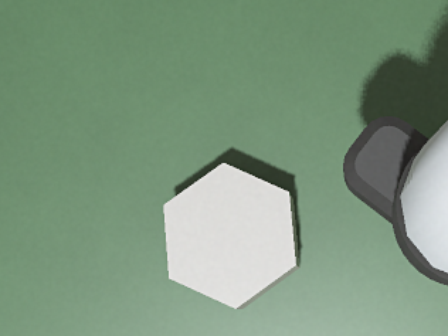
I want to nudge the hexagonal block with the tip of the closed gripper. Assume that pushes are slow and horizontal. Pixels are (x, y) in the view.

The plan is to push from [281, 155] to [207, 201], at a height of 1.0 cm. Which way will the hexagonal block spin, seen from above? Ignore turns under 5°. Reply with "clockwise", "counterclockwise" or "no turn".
counterclockwise
